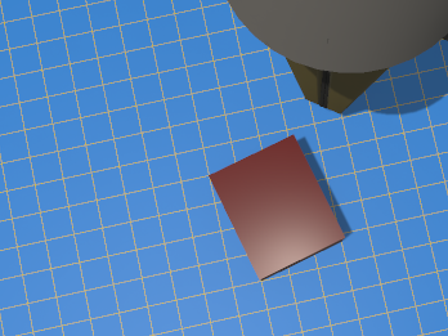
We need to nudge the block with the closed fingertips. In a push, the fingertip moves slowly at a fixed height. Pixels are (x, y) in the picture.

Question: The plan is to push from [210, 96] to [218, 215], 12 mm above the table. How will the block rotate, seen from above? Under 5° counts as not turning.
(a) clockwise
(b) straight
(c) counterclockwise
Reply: c
